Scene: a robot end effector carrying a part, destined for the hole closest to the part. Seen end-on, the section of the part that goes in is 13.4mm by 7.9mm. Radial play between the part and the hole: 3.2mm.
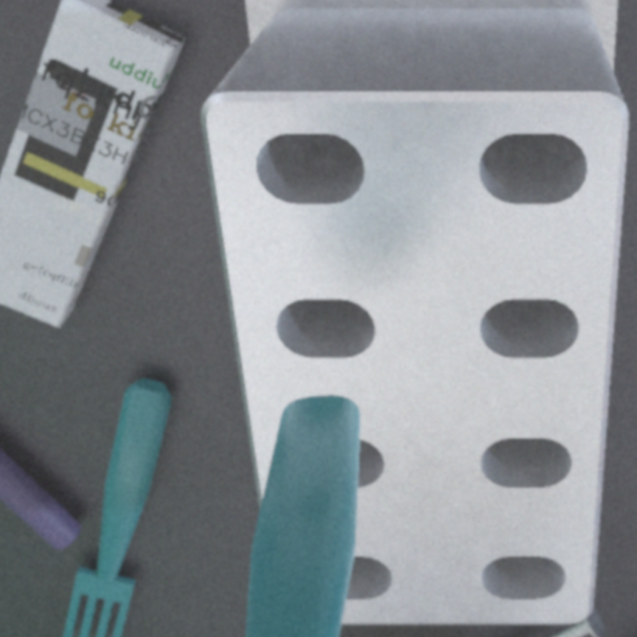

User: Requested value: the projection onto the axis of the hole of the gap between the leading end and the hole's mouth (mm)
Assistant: 24.7

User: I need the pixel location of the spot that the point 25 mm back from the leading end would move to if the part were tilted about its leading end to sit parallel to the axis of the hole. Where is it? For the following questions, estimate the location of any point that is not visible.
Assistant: x=295, y=516

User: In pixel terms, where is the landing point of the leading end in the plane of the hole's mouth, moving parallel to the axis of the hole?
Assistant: x=342, y=326

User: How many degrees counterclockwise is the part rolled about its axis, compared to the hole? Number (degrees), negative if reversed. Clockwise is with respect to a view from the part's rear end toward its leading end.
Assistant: 0

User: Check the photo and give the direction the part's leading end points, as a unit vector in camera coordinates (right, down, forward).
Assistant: [-0.12, -0.23, 0.97]

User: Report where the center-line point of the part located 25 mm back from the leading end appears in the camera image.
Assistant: x=312, y=483

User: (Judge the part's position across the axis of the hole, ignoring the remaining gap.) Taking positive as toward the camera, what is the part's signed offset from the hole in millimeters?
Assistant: +1.4 mm

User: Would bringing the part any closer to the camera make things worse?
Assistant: Yes

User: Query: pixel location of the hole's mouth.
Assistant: x=325, y=329

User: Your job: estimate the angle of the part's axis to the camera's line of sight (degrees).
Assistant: 26

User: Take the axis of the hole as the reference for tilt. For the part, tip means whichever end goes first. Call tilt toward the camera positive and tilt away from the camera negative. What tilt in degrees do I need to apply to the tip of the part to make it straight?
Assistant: +15°

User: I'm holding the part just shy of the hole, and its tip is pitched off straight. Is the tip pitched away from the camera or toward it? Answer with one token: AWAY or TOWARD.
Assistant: AWAY
